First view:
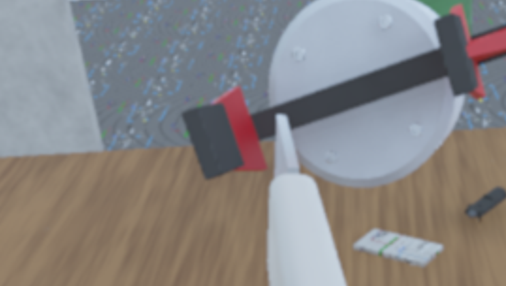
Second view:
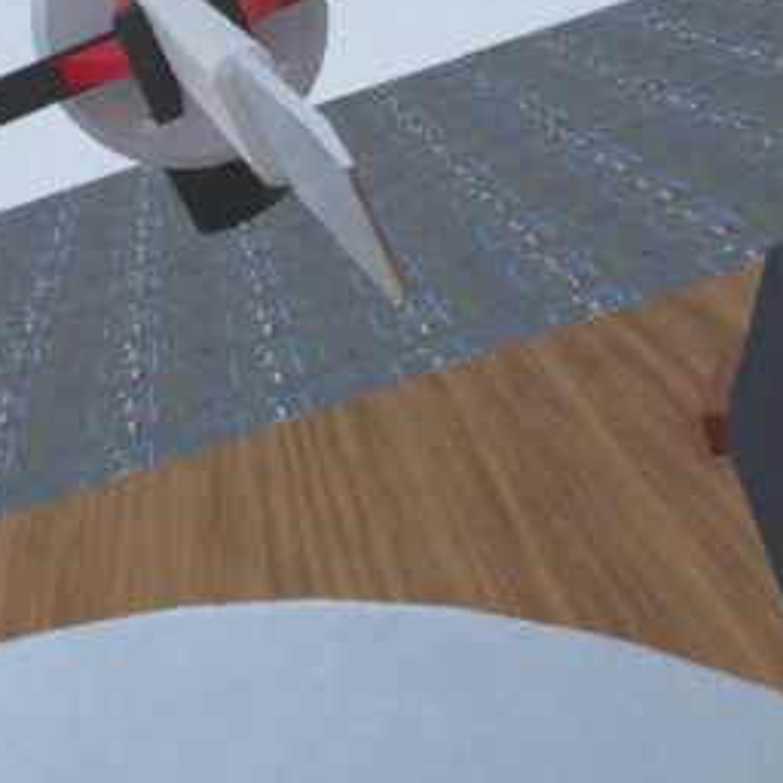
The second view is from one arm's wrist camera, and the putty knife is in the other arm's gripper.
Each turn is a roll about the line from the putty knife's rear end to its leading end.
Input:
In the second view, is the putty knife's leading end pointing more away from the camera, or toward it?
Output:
toward

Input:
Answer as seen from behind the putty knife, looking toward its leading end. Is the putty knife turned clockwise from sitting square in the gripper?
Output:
yes

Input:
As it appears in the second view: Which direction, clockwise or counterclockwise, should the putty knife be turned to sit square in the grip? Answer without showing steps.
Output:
clockwise

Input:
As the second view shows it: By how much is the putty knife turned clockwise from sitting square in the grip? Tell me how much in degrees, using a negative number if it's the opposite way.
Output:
-4
